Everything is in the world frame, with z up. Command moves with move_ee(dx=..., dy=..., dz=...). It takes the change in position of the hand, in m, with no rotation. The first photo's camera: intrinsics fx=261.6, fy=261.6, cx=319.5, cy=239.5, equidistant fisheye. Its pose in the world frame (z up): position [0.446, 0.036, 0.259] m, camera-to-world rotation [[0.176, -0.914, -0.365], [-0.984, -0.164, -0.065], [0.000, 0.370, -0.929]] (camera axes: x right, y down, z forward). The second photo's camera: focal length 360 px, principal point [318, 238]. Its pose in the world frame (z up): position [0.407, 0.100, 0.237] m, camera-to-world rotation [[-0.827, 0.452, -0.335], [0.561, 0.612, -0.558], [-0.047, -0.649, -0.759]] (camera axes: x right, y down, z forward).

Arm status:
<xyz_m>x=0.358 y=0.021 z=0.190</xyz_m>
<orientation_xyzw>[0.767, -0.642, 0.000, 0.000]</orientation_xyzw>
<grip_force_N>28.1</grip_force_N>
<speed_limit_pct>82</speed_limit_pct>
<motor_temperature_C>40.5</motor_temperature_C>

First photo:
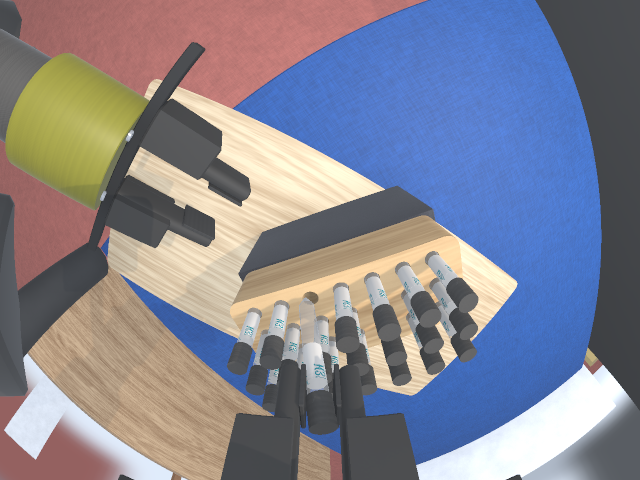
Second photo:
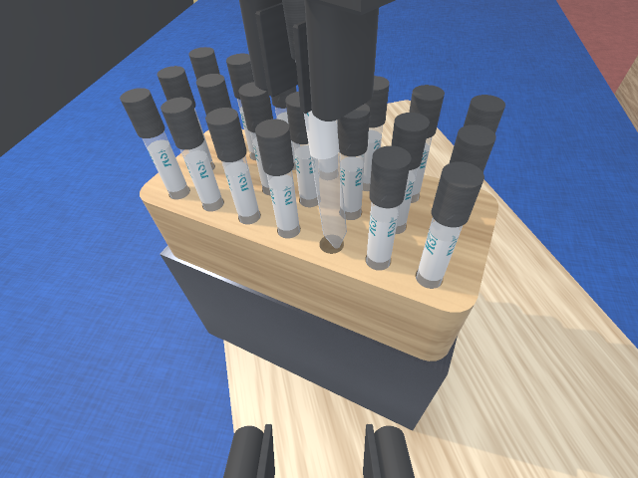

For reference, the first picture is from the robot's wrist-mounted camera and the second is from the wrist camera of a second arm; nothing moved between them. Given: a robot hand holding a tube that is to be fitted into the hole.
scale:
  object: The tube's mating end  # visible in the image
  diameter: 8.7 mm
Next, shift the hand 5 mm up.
move_ee(dx=0.000, dy=0.000, dz=0.005)
